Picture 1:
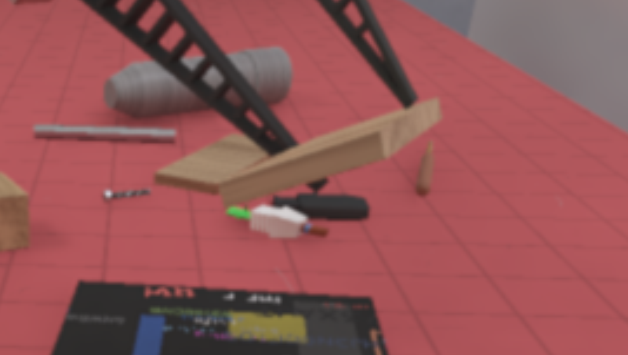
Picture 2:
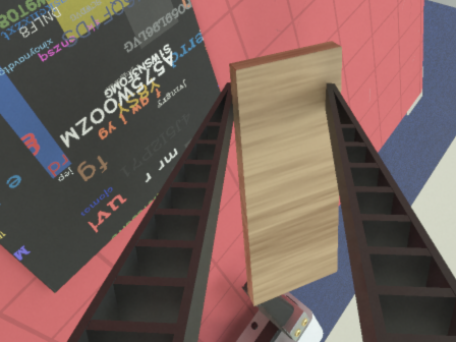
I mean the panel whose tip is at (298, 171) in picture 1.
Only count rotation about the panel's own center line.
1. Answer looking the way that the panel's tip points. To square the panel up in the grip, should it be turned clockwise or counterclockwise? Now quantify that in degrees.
clockwise, 26.1°
